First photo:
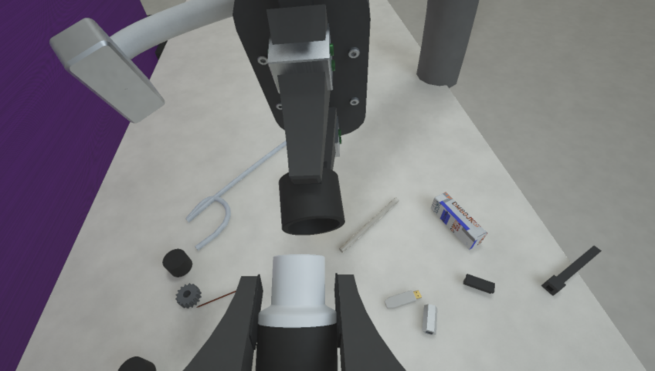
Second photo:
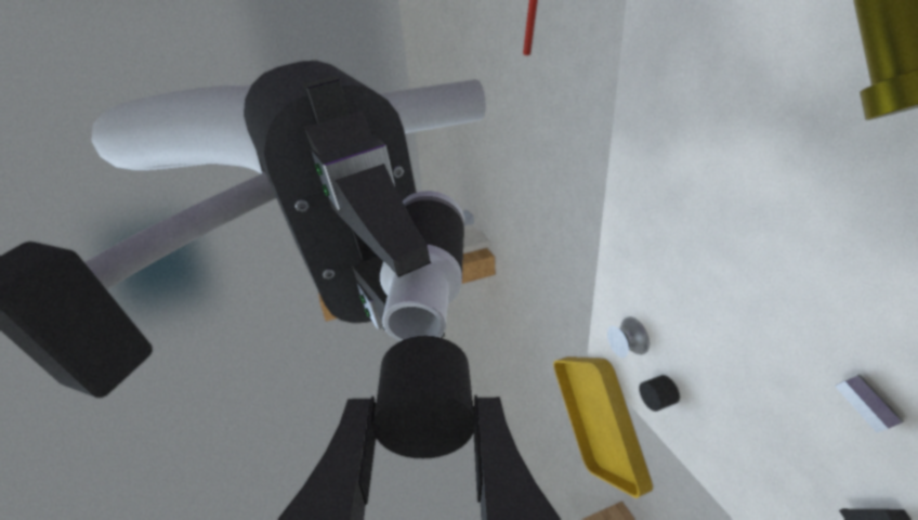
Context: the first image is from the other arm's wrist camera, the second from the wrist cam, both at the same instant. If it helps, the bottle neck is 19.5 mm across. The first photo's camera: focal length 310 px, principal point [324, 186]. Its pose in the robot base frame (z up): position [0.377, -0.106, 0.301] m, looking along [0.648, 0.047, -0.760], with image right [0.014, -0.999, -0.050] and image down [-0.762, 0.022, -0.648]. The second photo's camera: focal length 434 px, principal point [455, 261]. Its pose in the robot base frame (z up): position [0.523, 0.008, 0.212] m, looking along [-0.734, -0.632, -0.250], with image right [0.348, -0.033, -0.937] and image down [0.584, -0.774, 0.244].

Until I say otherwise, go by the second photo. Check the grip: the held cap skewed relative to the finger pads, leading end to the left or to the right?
left
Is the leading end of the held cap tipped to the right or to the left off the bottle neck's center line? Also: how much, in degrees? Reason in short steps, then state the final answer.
Leading end at [425, 368]
20 mm back along its center line: [424, 426]
If it were straight, that would be at [417, 432]
The difference has a component of 6.0 px to the right
At about 3.94 px/mm, that's 6.0 / 3.94 = 1.5 mm
Its tail end leans asin(1.5 / 20) = 4° that way, so its leading end points to the left
Final answer: 4° left
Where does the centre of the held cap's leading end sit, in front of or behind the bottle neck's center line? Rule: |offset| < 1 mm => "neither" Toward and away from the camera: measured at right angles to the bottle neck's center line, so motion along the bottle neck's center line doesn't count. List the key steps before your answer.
The second photo: leading end at [425, 368], bottle neck at [414, 324]
The first photo: leading end at [313, 226], bottle neck at [299, 256]
Let g be the gap along the axis, d the offset away from the second photo's camera, and s the offset to the right in the second photo
s ≈ 5.0 mm
In the second photo it looks 11.8 mm out along the axis: 0.75 g + 0.67 d - 0.02 s = 11.8
In the first photo it looks 5.7 mm across the axis (right is positive): 0.95 d + 0.3 s = 5.7
Solving: g = 11.9 mm, d = 4.4 mm
Final answer: behind
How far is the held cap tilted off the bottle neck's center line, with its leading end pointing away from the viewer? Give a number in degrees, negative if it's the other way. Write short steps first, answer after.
If it were straight, the held cap would be seen about 53° from end-on
It's seen about 46° from end-on
Its tail end leans 53 - 46 = 7° toward the viewer, so its leading end points away from the viewer
Final answer: 7
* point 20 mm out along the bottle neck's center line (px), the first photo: [299, 205]
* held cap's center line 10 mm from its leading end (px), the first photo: [311, 203]
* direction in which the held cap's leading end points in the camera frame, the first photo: [0.12, 0.91, -0.40]
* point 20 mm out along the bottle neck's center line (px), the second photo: [405, 380]
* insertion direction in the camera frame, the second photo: [0.04, -0.63, 0.77]
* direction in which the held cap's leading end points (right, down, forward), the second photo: [-0.05, -0.53, 0.85]
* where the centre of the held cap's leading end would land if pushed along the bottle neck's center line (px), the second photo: [428, 336]
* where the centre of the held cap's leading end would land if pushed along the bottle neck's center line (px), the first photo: [313, 257]
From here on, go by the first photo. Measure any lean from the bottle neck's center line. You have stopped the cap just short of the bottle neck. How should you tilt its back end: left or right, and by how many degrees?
Right, 6°
